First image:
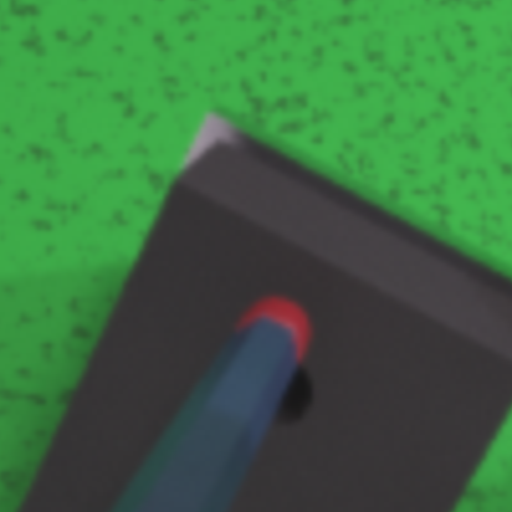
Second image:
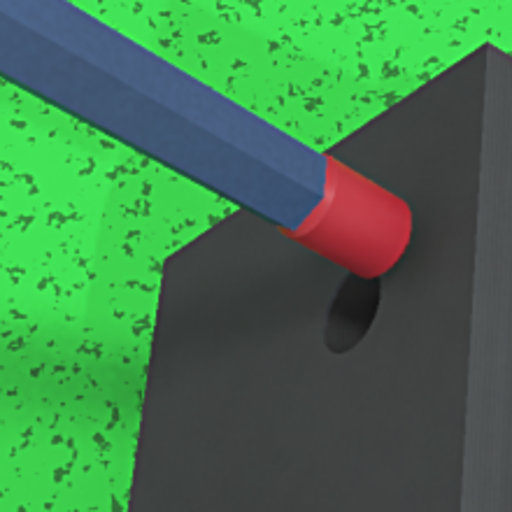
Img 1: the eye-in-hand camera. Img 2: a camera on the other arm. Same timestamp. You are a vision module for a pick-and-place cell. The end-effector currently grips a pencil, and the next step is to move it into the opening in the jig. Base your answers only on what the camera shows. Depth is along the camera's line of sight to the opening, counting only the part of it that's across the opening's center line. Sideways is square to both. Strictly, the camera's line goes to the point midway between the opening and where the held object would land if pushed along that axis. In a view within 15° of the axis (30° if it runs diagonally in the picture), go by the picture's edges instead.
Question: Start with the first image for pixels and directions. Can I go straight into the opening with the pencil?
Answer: No. Tilt the pencil's back end 5° to the left and 5° toward the bottom of the picture, pivoting on its leading end. Move the pencil 1 mm to the left and 10 mm toward the bottom of the picture. Then guide it straight in.
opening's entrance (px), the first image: (275, 390)
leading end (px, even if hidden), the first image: (276, 329)
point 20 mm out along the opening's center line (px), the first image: (246, 440)
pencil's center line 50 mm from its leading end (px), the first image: (223, 422)
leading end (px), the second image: (386, 241)
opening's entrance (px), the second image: (351, 308)
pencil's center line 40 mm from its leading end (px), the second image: (54, 51)
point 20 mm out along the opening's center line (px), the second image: (192, 238)
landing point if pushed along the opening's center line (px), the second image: (406, 251)
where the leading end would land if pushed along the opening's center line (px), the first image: (280, 323)
